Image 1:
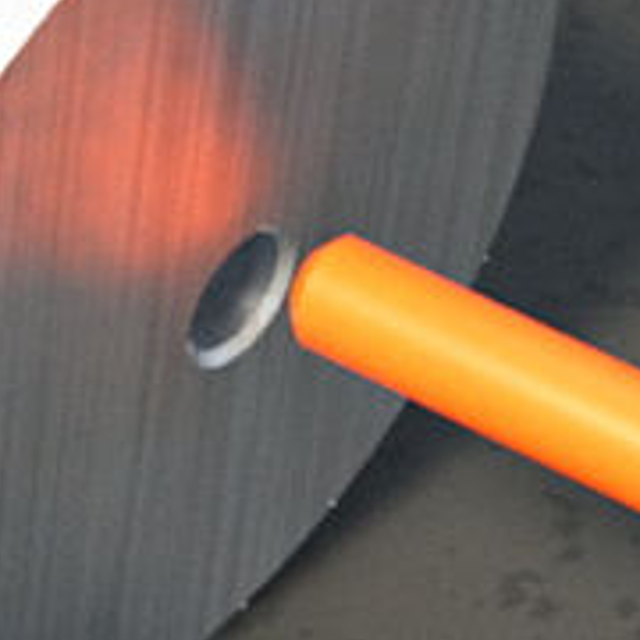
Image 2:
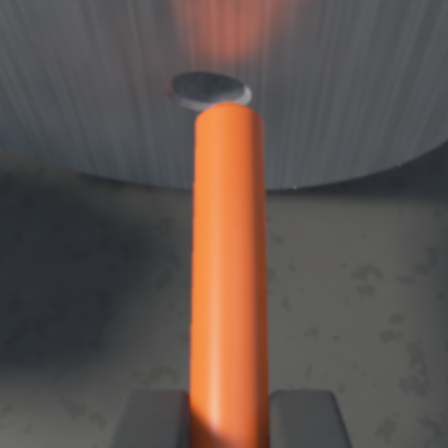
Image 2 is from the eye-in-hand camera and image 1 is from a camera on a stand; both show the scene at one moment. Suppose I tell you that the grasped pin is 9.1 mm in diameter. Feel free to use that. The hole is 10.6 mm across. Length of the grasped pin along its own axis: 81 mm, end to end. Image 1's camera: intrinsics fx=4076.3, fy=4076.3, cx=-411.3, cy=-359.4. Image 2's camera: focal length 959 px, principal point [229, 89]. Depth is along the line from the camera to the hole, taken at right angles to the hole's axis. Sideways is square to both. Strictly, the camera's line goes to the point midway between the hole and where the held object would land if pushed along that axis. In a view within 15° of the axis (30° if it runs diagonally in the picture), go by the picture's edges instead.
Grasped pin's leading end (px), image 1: [314, 284]
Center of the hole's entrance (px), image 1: [241, 297]
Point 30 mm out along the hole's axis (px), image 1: [561, 509]
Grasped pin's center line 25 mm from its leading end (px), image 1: [603, 423]
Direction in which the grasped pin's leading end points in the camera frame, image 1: [-0.73, -0.30, 0.62]
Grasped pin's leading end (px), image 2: [229, 114]
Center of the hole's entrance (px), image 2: [207, 92]
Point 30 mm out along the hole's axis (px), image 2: [184, 304]
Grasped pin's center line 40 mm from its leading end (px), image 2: [229, 415]
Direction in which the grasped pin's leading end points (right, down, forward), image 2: [0.00, -0.85, 0.53]
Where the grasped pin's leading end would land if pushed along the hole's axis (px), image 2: [232, 88]
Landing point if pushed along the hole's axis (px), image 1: [274, 258]
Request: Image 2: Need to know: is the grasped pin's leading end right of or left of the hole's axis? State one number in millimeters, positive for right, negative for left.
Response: 3.4
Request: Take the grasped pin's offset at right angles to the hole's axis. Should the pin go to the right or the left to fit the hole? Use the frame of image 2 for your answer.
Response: It should go to the left.
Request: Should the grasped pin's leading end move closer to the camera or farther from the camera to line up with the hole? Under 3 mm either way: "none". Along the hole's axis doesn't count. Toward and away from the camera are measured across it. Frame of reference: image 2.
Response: none
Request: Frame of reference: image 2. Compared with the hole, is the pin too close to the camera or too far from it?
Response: Too close
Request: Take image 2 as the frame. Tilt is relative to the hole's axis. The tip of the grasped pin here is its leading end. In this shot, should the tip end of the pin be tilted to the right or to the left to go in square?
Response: It should be tilted to the right.
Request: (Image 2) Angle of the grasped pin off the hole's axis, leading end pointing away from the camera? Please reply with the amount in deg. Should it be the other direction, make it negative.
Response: 5
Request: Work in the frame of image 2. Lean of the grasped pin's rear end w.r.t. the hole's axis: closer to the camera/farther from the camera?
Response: Closer
